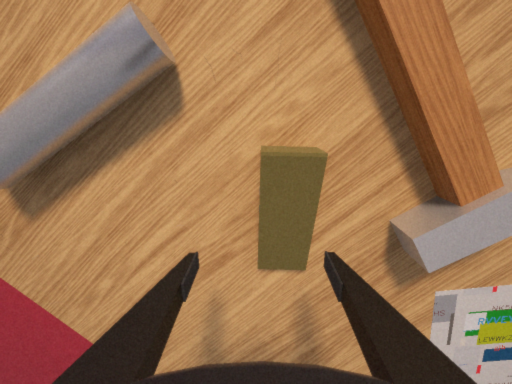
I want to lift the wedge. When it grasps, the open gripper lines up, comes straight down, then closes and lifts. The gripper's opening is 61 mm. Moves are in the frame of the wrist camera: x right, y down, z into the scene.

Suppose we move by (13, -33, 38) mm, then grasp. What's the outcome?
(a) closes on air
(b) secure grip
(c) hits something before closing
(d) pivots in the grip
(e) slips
b

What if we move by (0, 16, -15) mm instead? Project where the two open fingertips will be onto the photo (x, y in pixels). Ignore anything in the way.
(190, 304) and (333, 304)

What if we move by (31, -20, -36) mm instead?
(264, 230) and (445, 229)

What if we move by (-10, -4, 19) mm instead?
(188, 242) and (296, 241)

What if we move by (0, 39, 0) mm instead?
(198, 338) and (324, 338)
